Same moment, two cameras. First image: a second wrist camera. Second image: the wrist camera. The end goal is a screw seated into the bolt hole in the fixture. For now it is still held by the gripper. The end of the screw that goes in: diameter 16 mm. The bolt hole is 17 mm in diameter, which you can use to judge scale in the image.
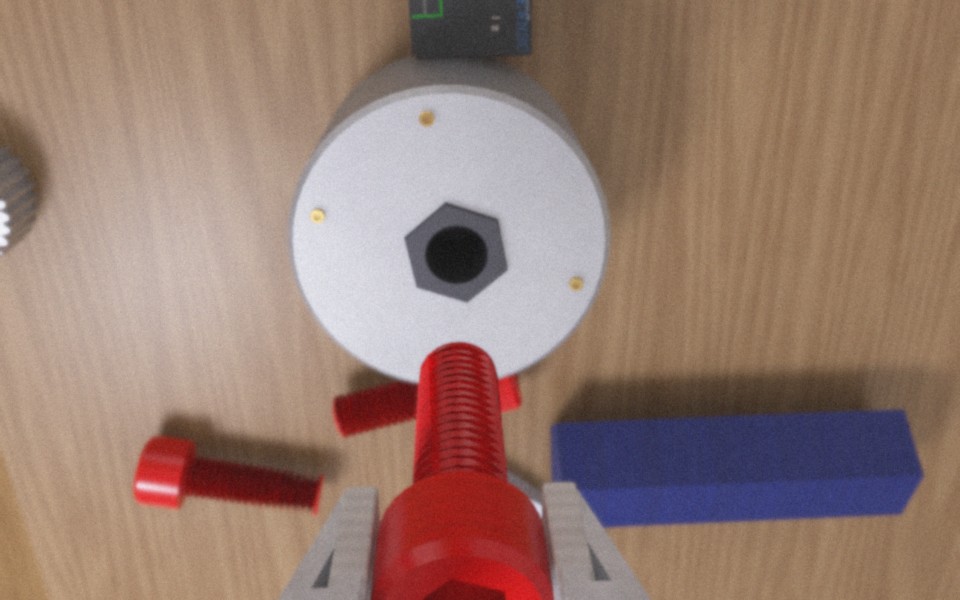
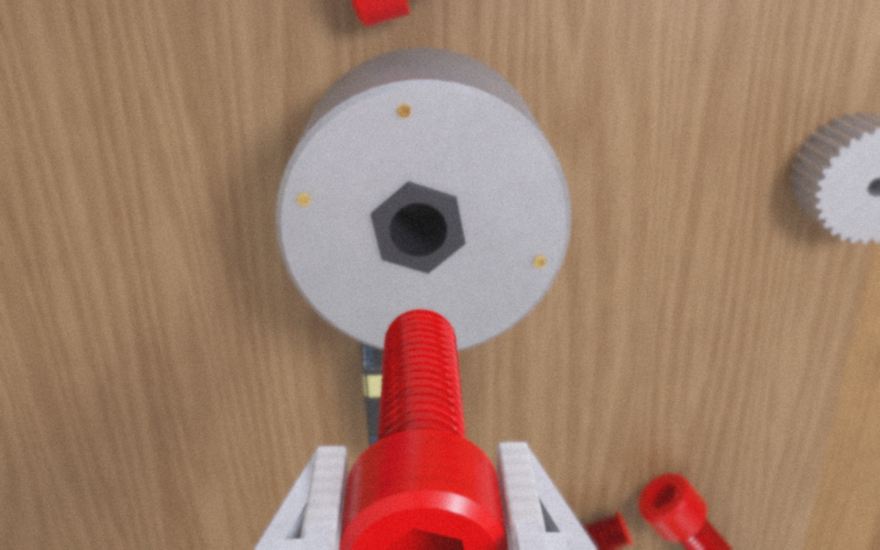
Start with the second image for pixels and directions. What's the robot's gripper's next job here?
It's lined up and straight, so guide it straight in.
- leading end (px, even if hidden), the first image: (458, 374)
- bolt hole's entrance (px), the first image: (456, 255)
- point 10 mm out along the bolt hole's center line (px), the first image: (456, 269)
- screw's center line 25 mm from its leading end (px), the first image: (459, 446)
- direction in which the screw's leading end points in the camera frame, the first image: [-0.03, -0.42, 0.91]
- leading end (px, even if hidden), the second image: (420, 338)
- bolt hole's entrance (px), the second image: (418, 230)
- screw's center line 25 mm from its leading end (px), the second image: (421, 405)
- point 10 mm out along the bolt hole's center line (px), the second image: (418, 243)
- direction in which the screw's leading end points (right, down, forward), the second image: [-0.03, -0.43, 0.90]
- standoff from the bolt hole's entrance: 63.3 mm
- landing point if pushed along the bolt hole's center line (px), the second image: (418, 230)
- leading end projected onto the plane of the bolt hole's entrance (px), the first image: (456, 255)
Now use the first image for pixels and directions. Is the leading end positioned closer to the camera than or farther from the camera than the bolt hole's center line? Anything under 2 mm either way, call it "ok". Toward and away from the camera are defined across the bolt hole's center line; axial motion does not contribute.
ok
